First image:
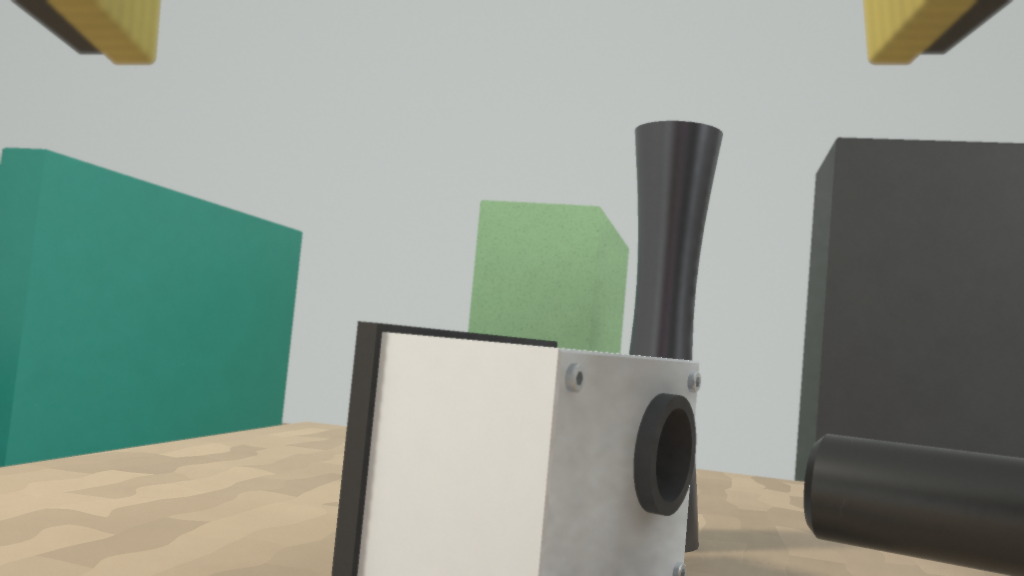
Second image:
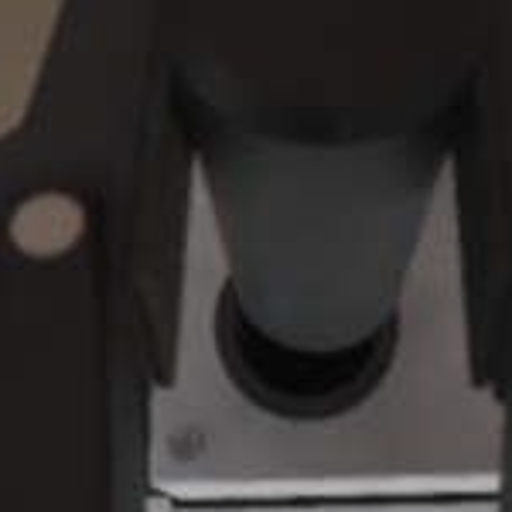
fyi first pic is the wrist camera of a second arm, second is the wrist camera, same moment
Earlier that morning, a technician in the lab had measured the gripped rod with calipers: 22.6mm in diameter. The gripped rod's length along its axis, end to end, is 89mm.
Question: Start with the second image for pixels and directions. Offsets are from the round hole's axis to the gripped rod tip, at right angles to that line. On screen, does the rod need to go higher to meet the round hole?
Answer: No
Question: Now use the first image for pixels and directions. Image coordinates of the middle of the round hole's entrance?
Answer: (674, 455)
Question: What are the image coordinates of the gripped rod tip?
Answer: (814, 484)
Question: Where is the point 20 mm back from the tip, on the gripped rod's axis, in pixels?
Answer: (914, 500)
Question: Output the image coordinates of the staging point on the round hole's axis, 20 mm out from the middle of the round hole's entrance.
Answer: (756, 468)
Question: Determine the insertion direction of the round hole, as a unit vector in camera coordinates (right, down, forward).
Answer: [-0.84, -0.04, 0.54]
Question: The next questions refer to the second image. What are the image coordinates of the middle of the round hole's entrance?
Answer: (306, 322)
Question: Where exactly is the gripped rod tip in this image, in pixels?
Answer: (318, 266)
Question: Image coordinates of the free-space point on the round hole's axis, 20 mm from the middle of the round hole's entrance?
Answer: (304, 296)
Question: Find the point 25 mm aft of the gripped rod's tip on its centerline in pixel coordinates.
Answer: (319, 218)
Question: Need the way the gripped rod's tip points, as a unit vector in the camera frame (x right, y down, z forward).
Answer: [-0.01, 0.37, 0.93]
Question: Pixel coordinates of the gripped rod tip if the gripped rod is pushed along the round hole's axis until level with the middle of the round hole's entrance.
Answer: (319, 313)
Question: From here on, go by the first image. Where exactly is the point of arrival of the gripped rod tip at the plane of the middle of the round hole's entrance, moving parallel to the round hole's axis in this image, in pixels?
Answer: (671, 461)
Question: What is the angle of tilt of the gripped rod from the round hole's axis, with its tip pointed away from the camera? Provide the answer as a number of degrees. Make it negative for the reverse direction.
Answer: +1
